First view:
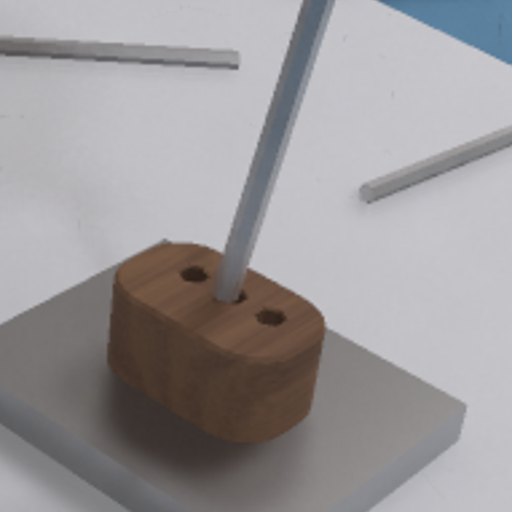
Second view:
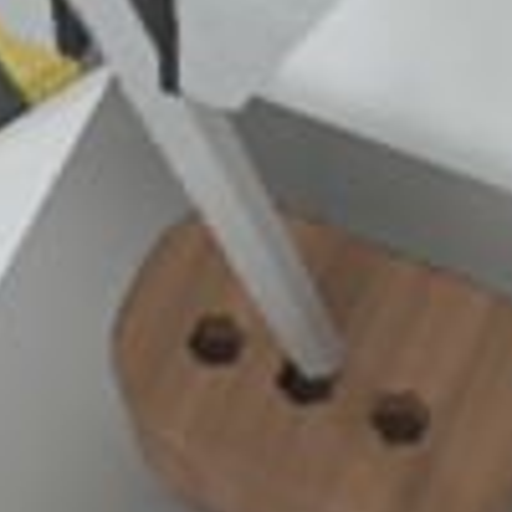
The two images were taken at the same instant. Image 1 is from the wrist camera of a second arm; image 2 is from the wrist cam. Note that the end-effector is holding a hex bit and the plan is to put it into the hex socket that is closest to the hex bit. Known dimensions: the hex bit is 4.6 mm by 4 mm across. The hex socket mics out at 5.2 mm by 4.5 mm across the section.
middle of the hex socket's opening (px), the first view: (231, 294)
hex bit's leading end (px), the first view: (223, 296)
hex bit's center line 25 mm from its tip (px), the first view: (265, 167)
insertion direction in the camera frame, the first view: [-0.09, 0.83, 0.55]
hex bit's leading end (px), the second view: (318, 354)
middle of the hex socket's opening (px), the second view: (307, 376)
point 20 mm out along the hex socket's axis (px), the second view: (301, 282)
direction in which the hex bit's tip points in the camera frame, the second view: [0.25, 0.30, 0.92]
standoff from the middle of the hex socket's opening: 0.4 mm
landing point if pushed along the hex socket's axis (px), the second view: (318, 355)
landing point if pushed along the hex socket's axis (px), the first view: (223, 298)
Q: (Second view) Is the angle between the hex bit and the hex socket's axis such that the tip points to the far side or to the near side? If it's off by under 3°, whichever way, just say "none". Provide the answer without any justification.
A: far side
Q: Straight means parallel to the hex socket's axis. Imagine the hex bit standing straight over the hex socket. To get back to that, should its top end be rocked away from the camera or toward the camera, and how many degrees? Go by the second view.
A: Away from the camera, 4 degrees.
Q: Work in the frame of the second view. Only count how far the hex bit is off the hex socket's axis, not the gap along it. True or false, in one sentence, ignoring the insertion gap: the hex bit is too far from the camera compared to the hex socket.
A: True, it is too far from the camera.
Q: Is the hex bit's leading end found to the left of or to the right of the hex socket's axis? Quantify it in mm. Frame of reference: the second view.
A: 1.0 mm right
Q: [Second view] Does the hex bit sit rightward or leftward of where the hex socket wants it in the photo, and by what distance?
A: Rightward, 1.0 mm
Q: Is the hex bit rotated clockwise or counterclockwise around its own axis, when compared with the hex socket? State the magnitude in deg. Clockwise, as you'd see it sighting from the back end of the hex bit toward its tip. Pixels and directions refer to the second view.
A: 2° counterclockwise
